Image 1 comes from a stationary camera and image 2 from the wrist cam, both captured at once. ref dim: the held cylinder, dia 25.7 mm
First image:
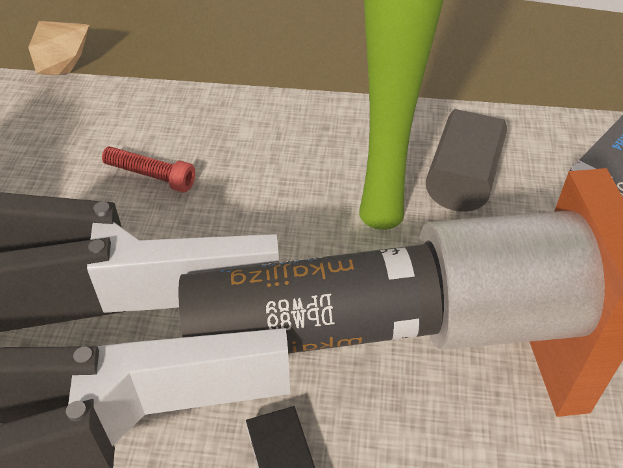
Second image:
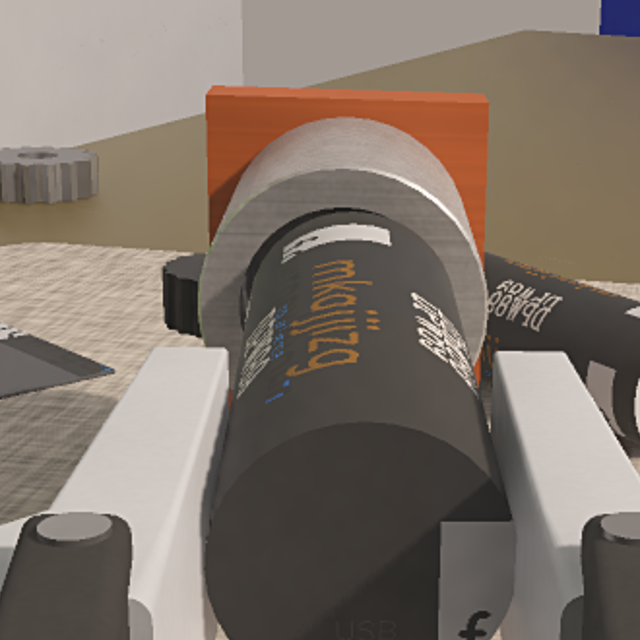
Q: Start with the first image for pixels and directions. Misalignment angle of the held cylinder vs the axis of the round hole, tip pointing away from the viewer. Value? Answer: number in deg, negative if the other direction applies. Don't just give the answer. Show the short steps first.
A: If it were straight, the held cylinder would be seen about 77° from end-on
It's seen about 78° from end-on
Its back end leans 78 - 77 = 1° away from the viewer, so its tip points toward the viewer
Final answer: -1
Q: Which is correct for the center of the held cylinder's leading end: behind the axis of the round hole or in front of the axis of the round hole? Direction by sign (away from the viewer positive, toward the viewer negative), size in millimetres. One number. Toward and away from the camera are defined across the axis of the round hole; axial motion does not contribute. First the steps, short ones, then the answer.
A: The first image: tip at (430, 288), round hole at (431, 285)
The second image: tip at (353, 311), round hole at (344, 309)
Let g be the gap along the axis, d the offset away from the first image's camera, and s the offset downward in the first image
s ≈ 0.9 mm
In the first image it looks 0.6 mm out along the axis: 0.97 g + 0.23 d = 0.6
In the second image it looks 0.2 mm out along the axis: 0.26 g + 0.8 d + 0.54 s = 0.2
Solving: g = 0.8 mm, d = -0.6 mm
Final answer: -0.6
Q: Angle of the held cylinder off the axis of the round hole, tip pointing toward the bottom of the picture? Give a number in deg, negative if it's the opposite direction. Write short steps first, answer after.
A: Tip at (430, 288)
50 mm back along its center line: (255, 311)
If it were straight, that would be at (254, 304)
The difference has a component of 7.1 px toward the bottom of the picture
At about 3.58 px/mm, that's 7.1 / 3.58 = 2.0 mm
Its back end leans asin(2.0 / 50) = 2° that way, so its tip points toward the top of the picture
Final answer: -2
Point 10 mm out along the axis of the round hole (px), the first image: (397, 288)
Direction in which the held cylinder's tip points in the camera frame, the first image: [0.99, -0.12, 0.05]
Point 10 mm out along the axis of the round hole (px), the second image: (343, 331)
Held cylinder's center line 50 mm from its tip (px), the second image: (359, 472)
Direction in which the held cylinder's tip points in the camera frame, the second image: [-0.12, -0.36, 0.93]
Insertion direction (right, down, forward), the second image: [-0.10, -0.32, 0.94]
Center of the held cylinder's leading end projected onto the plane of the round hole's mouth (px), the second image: (353, 310)
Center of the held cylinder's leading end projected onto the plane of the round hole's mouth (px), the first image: (432, 288)
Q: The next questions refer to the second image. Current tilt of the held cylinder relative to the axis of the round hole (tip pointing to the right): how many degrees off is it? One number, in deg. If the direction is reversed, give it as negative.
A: -1
